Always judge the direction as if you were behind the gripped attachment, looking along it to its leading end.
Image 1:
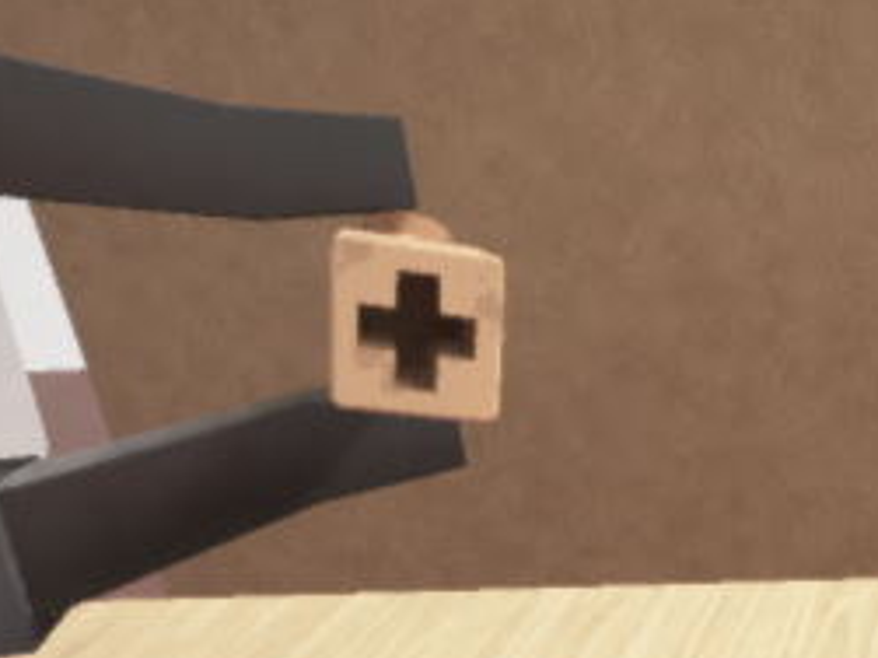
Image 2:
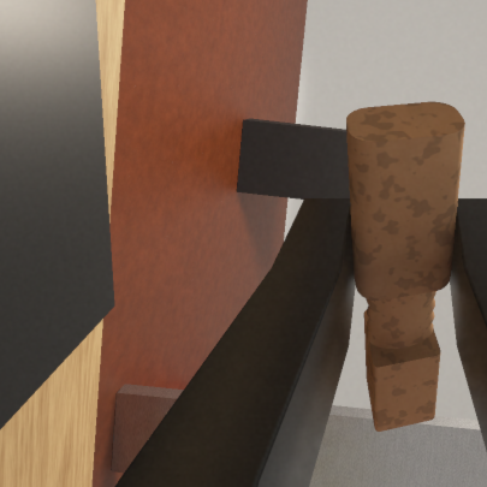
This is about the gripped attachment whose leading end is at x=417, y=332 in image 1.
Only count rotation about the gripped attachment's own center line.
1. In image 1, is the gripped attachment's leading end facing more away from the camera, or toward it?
Toward

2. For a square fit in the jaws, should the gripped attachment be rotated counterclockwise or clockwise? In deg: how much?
Clockwise, 13 degrees

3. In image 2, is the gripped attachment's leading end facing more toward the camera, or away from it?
Away

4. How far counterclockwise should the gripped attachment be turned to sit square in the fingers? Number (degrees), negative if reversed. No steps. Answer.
-13
